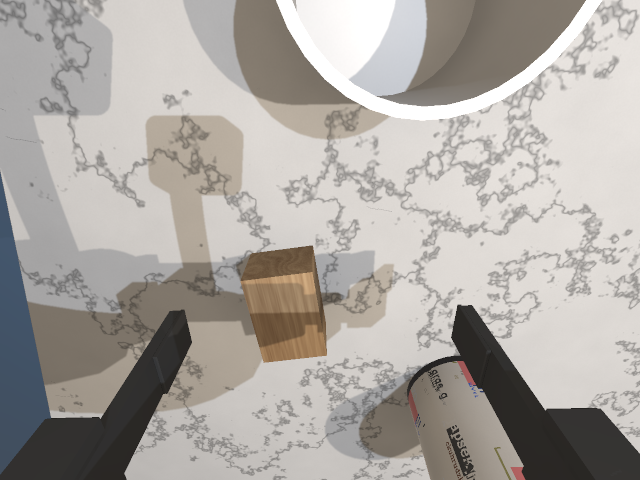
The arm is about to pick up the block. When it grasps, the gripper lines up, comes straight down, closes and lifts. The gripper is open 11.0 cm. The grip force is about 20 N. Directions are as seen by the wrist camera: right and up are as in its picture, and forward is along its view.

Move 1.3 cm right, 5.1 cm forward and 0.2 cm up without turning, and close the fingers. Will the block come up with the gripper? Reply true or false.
true

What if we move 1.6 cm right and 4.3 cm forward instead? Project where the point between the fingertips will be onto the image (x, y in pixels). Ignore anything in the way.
(350, 303)

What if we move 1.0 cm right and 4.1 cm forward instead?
(338, 304)

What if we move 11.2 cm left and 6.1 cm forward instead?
(133, 297)

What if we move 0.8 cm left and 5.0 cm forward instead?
(307, 301)

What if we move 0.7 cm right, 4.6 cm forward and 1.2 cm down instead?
(333, 324)

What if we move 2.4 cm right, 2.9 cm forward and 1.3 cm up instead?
(368, 282)

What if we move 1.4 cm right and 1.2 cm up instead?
(355, 295)

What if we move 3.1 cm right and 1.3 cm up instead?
(396, 292)
